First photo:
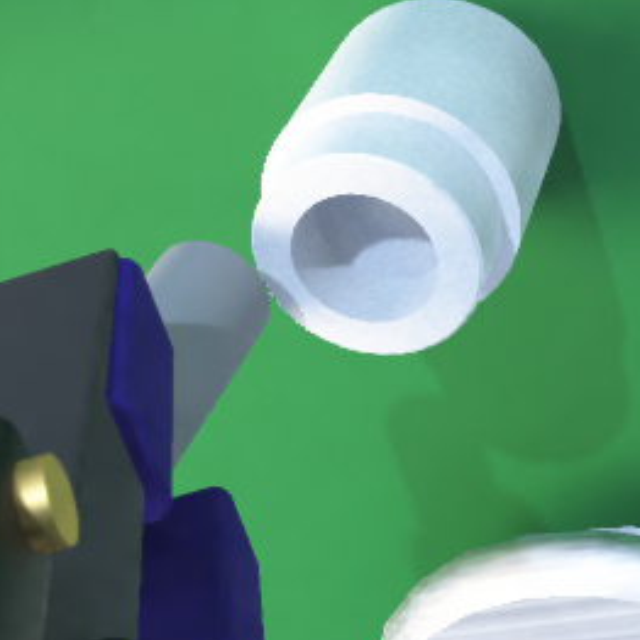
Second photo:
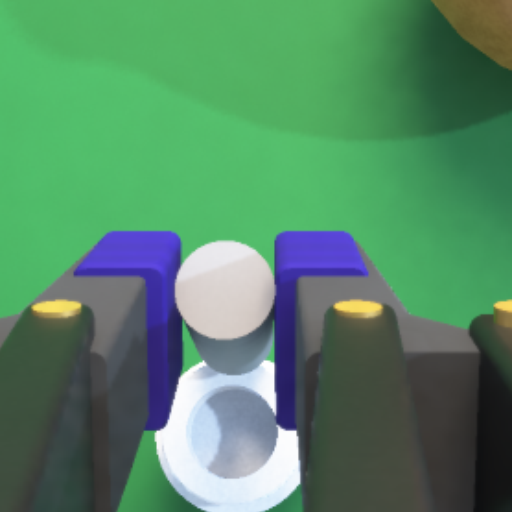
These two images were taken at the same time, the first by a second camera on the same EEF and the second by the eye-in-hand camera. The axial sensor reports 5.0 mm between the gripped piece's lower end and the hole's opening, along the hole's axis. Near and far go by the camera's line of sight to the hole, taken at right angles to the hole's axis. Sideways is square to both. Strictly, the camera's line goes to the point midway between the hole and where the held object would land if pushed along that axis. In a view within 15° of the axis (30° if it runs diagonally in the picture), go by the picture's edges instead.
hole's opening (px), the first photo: (363, 260)
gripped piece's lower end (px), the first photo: (210, 295)
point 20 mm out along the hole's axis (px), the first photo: (304, 376)
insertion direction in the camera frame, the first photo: [0.36, -0.55, 0.75]
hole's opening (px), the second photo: (231, 431)
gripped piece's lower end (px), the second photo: (234, 336)
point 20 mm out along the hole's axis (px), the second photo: (223, 425)
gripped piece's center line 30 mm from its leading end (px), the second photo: (227, 303)
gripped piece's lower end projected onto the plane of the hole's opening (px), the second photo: (235, 339)
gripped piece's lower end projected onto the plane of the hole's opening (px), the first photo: (227, 269)
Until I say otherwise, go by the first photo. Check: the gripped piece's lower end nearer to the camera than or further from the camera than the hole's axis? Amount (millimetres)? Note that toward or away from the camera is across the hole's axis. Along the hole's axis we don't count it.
further, 10.1 mm
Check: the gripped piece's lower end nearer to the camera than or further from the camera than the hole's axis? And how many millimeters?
further, 10.1 mm
